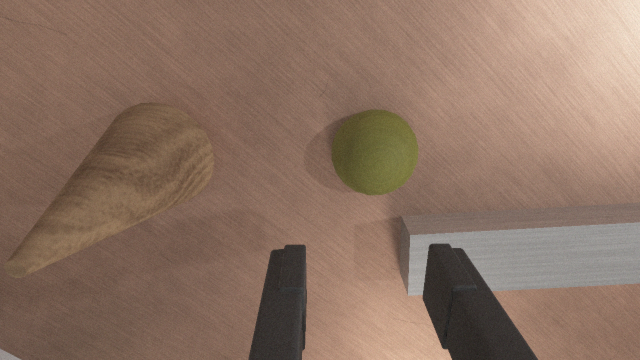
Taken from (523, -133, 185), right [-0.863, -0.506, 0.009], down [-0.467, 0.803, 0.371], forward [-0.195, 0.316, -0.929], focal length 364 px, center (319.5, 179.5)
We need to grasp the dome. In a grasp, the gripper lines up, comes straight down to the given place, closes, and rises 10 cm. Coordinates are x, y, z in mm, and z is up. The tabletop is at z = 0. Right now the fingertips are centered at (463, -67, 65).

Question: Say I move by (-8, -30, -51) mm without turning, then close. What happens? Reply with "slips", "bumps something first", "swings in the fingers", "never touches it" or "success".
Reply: bumps something first

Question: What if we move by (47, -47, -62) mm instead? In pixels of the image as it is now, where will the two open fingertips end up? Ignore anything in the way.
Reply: (273, 85) and (370, 85)

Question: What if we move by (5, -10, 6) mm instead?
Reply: (306, 259) and (434, 258)
